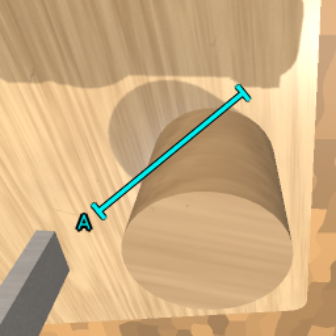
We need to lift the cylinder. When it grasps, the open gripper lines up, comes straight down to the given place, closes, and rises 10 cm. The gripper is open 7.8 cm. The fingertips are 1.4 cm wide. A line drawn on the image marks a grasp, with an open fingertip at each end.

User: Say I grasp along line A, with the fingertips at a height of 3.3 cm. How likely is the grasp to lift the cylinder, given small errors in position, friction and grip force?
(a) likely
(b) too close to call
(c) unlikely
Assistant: c
